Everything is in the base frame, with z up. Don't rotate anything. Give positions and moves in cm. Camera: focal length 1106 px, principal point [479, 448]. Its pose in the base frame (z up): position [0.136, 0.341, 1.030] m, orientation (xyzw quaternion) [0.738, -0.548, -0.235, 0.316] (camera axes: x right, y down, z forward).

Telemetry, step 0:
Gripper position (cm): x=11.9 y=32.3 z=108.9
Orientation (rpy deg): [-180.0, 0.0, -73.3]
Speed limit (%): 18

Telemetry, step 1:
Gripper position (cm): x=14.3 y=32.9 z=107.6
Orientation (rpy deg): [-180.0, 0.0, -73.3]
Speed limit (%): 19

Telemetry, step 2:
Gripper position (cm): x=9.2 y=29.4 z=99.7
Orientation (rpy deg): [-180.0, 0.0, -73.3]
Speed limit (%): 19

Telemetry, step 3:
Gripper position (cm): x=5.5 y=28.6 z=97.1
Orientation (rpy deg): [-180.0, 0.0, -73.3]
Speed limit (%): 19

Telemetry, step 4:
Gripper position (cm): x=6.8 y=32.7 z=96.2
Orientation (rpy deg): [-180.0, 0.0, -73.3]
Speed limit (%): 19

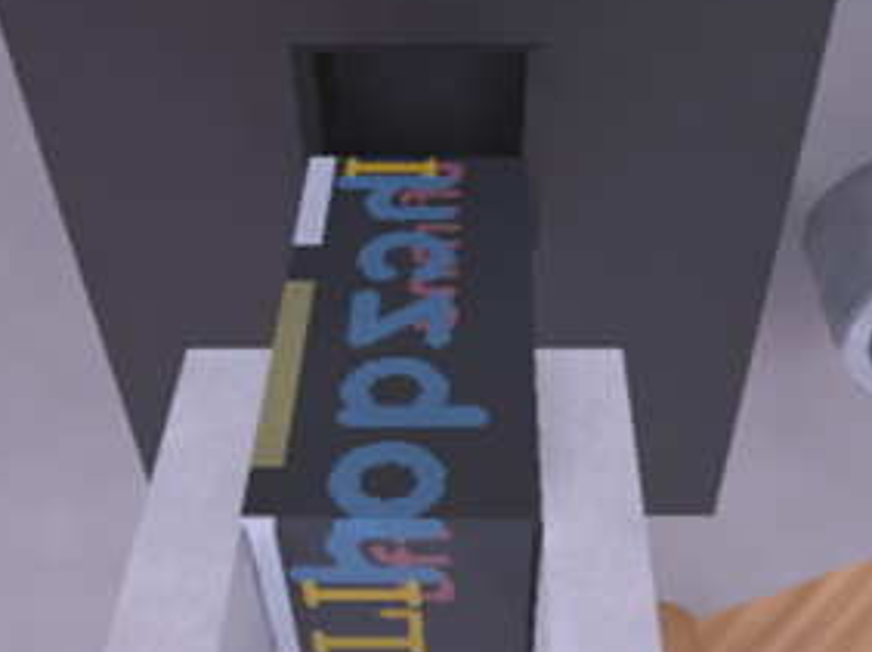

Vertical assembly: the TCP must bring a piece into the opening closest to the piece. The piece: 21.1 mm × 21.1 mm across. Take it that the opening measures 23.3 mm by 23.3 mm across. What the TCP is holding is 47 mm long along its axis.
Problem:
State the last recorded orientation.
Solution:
[-180.0, 0.0, -73.3]
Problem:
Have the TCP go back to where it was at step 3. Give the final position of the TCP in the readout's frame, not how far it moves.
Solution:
x=5.5 y=28.6 z=97.1
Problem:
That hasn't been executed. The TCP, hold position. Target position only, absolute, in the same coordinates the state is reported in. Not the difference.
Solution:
x=6.8 y=32.7 z=96.2
